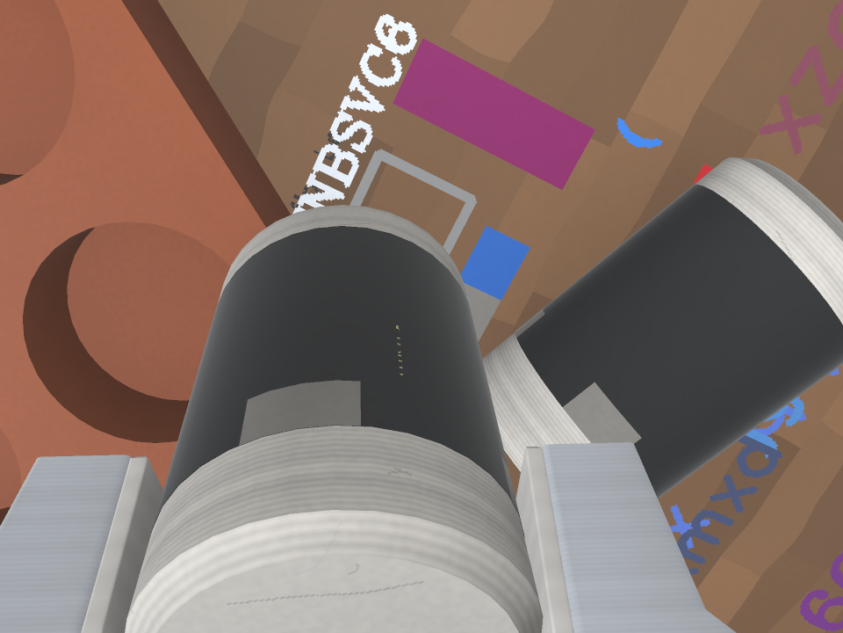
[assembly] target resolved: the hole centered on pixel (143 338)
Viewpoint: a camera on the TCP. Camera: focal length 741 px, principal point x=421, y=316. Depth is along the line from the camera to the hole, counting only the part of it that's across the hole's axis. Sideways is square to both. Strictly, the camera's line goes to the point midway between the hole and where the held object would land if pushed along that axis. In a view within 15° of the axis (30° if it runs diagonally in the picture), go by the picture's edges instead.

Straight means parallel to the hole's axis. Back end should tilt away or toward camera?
toward

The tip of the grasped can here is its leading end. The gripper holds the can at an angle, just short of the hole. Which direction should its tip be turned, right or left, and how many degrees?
Right, 10 degrees

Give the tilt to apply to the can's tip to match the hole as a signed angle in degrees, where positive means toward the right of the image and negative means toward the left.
+10°

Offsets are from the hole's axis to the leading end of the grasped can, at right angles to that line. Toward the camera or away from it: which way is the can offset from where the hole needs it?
Toward

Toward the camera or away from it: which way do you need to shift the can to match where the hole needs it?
Away

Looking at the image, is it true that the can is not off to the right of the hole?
No

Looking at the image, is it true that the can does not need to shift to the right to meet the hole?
Yes

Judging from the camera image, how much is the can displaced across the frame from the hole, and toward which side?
21.3 mm toward the right
